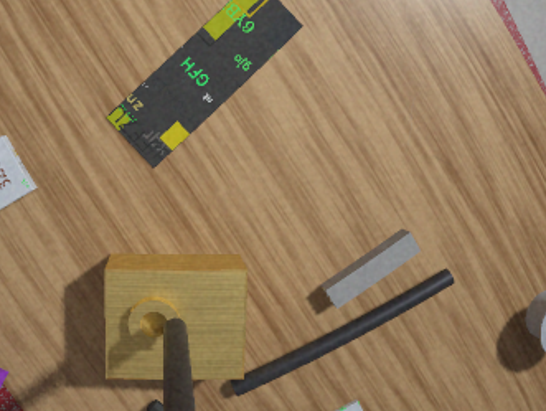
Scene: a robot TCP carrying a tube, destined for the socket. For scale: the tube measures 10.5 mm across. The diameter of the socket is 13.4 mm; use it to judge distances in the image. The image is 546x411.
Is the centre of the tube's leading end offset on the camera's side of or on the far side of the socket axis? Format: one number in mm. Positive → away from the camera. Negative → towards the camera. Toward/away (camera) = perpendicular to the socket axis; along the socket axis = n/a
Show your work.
Tip at (175, 328), socket at (153, 324)
Gap along the axis ≈ 19.2 mm
Pushed straight in, it lands at (174, 315)
Its miss has a component of 8.8 px towards the camera
Scale that way ≈ 1.94 px/mm
Offset = 8.8 / 1.94 = 4.5 mm
Final answer: -4.5

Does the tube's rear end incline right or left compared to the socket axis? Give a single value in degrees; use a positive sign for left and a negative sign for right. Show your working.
Tip at (175, 328)
50 mm back along its center line: (177, 370)
If it were straight, that would be at (177, 370)
The difference has a component of 0.1 px right
At about 2.66 px/mm, that's 0.1 / 2.66 = 0.0 mm
Its rear end leans asin(0.0 / 50) = 0° that way
Final answer: 0
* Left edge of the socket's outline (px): (140, 324)
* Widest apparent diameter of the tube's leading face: 23 px
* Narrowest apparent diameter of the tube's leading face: 21 px
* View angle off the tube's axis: 19°
